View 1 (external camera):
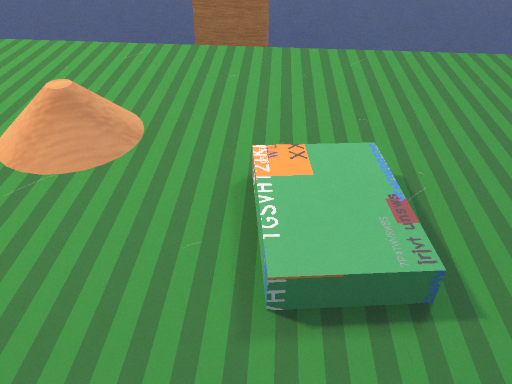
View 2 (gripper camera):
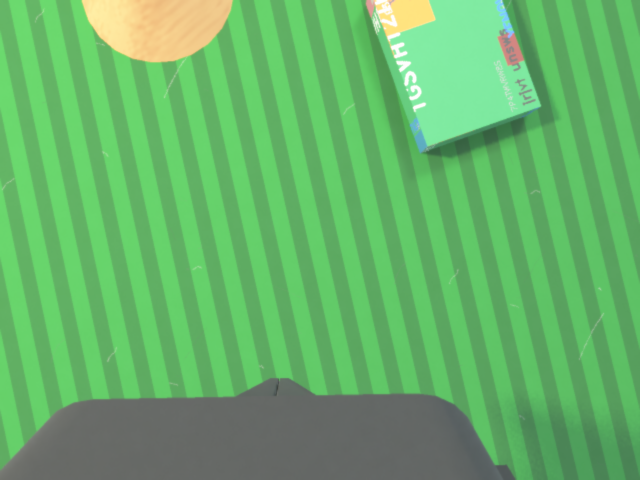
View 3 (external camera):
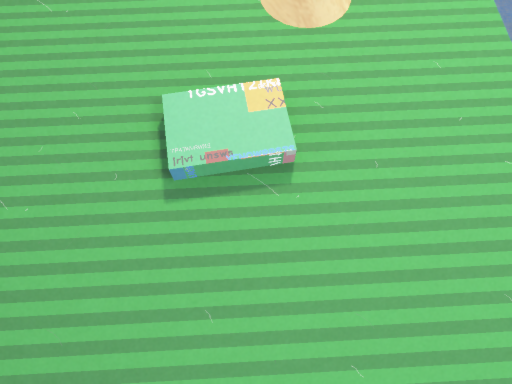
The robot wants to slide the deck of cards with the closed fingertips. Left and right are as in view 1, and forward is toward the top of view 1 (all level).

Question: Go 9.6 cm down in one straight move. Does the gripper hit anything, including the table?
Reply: No.
